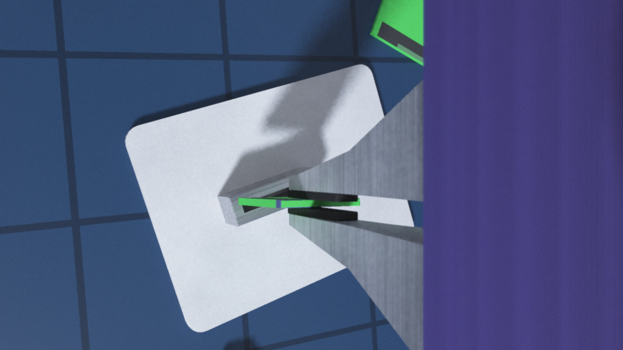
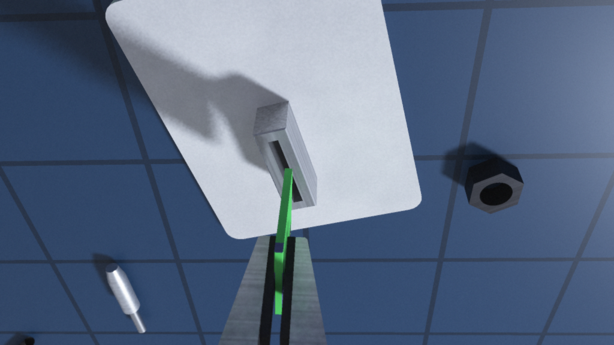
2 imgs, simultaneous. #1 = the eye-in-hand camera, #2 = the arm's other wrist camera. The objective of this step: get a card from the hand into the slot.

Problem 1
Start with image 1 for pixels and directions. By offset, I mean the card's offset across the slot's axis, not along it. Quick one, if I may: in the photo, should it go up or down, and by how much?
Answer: Up, 1.5 mm

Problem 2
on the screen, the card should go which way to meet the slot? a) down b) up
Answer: b

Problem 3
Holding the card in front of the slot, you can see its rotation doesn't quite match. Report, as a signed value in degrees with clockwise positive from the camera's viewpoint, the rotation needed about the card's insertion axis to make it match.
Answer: -18 degrees

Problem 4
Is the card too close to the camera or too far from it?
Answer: Too close

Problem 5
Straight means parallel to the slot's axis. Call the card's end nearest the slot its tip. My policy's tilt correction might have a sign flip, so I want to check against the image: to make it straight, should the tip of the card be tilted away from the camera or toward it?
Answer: The tip should be tilted away from the camera.
